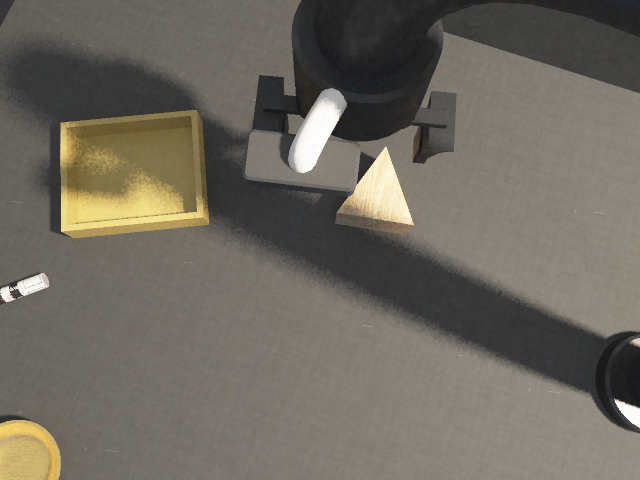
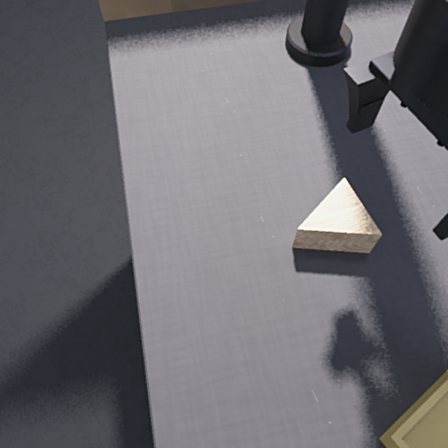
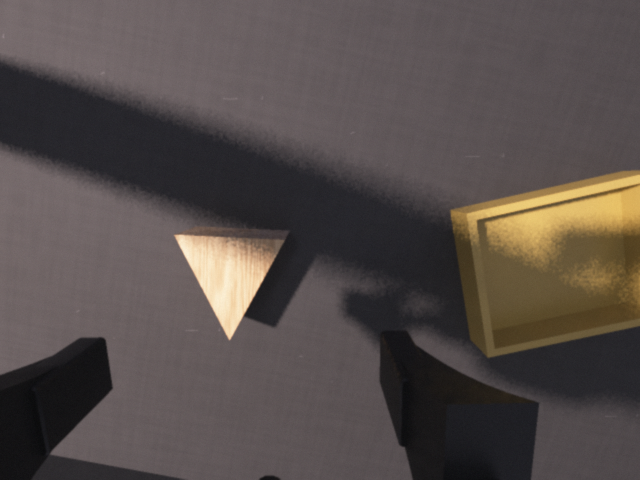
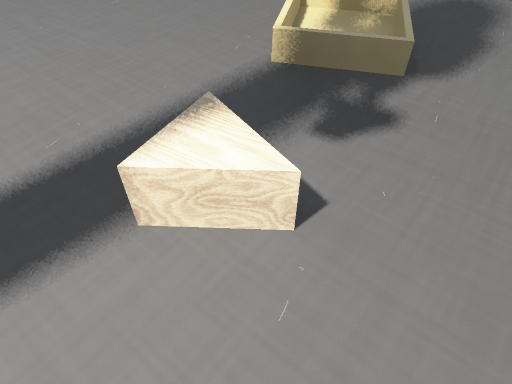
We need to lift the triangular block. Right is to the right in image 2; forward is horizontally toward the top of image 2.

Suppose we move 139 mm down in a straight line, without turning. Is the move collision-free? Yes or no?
No
